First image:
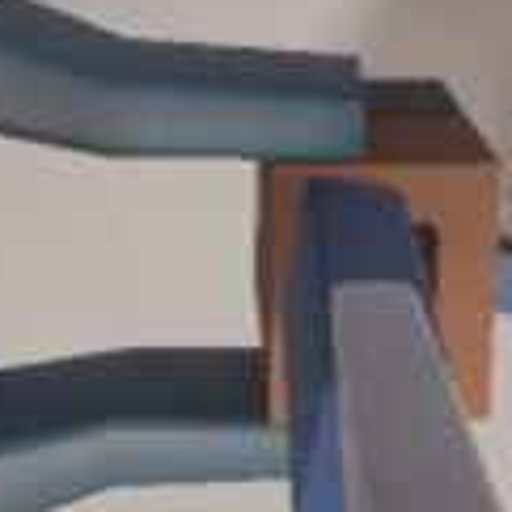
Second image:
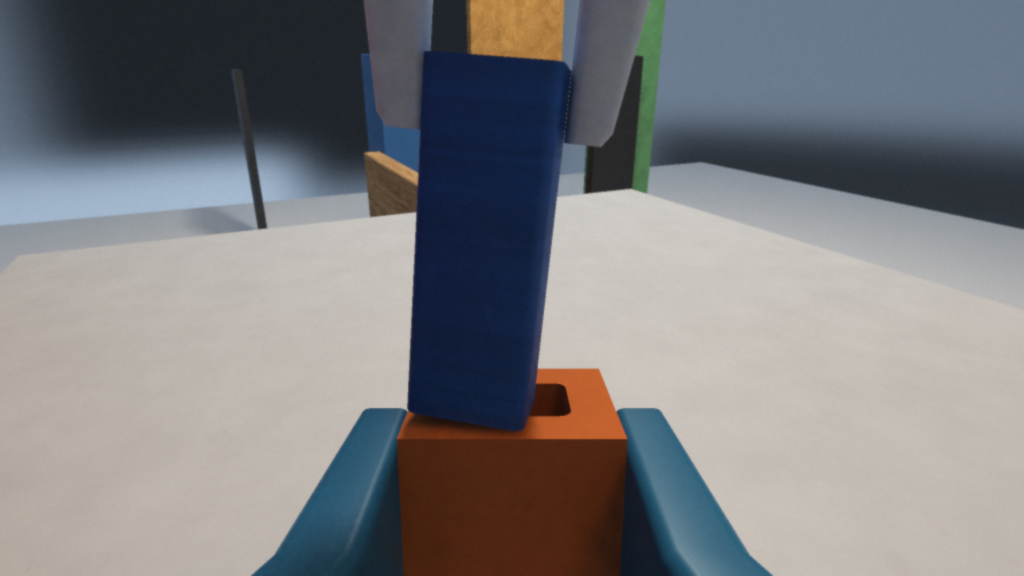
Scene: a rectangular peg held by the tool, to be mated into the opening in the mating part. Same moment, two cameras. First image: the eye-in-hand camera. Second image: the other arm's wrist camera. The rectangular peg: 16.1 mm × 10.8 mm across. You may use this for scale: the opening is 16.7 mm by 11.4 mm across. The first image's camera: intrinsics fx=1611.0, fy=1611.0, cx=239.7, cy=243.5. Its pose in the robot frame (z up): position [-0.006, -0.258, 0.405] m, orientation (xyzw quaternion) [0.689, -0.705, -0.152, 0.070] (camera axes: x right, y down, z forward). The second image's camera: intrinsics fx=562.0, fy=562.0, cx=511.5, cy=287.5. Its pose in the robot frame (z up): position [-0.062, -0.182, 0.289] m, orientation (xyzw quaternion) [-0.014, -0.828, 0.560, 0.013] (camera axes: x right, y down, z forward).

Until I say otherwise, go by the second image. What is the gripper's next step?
Tilt the rectangular peg's back end 5° to the left and 2° further from the camera, pivoting on its tip. Turn it 11° anticlockwise, as seen from its back end. Move the rectangular peg 5.6 mm to the right and 4.5 mm further from the camera. Then guide it straight in.

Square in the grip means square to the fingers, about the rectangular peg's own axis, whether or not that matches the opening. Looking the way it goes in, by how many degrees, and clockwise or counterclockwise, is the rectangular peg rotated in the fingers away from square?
It's rotated 11° clockwise away from square.

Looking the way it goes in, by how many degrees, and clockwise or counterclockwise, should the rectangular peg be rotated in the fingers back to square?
It should be rotated 11° counterclockwise back to square.
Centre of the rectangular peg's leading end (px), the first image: [342, 253]
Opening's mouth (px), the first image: [384, 297]
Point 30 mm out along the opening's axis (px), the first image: [424, 411]
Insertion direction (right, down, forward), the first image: [-0.03, -0.31, 0.95]
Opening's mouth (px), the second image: [511, 398]
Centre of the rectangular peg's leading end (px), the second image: [472, 403]
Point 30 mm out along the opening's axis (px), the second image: [511, 193]
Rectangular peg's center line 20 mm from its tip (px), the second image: [484, 264]
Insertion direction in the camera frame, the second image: [0.00, 0.97, 0.23]
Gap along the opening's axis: 1.4 mm
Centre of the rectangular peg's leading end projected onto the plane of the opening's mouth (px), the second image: [473, 412]
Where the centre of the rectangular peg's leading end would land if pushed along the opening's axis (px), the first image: [341, 249]
